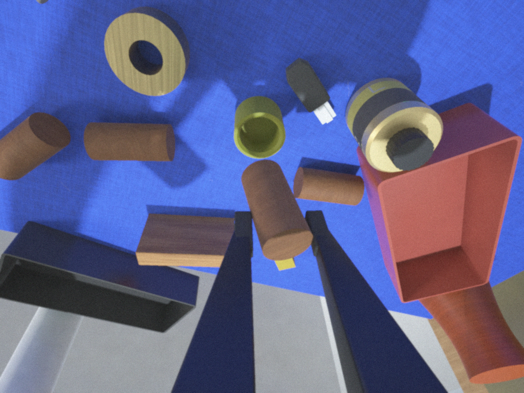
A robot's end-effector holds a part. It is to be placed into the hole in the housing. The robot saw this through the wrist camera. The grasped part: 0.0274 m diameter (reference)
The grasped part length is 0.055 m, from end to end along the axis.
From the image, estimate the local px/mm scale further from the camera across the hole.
1.3

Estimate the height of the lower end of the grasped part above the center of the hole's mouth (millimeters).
29.1

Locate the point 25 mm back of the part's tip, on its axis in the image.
(272, 203)

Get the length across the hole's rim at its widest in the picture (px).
40

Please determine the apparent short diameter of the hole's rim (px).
35

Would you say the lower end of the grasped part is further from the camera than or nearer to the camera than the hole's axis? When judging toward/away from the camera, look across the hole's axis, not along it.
Further

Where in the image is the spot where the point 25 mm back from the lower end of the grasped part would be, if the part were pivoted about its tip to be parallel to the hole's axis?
(264, 202)

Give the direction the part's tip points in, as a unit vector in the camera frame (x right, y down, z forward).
[-0.25, -0.69, 0.68]

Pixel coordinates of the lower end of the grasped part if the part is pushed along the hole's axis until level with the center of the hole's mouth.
(259, 151)

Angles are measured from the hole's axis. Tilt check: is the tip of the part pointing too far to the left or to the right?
left

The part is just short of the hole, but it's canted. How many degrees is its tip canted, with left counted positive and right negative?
+11°

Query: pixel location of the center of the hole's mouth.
(259, 137)

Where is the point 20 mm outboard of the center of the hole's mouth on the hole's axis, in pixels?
(261, 153)

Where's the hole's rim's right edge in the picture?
(279, 135)

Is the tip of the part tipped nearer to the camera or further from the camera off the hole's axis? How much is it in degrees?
4° nearer

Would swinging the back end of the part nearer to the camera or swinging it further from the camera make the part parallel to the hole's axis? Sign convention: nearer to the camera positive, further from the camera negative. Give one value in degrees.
4

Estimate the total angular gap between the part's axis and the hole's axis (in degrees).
12
